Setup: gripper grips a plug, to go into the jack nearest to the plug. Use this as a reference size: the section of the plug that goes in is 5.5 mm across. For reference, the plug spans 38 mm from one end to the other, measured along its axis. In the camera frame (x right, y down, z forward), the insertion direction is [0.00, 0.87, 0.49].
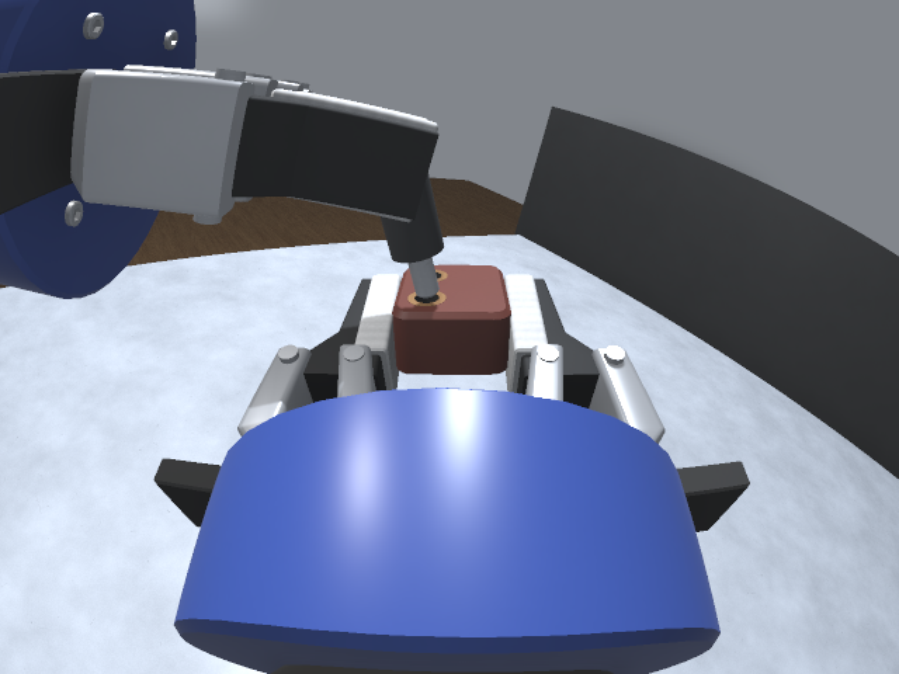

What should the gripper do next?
Swing the plug's back end 10.7° to the right and 4.2° away from the viewer, pivoting on its leading end. Move the plug 3.4 mm away from the viewer. Then guide it straight in.
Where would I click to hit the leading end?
[428, 293]
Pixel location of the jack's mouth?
[426, 297]
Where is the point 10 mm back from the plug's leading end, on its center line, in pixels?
[418, 254]
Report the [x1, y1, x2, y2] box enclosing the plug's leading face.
[420, 289, 436, 298]
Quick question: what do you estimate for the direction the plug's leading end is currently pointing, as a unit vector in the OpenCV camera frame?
[0.18, 0.81, 0.55]
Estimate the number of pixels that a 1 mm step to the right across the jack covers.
4.2
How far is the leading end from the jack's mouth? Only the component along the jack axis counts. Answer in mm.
2.6 mm
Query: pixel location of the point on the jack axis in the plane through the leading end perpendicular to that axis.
[426, 288]
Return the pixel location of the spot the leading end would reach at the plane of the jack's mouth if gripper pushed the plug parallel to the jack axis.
[428, 304]
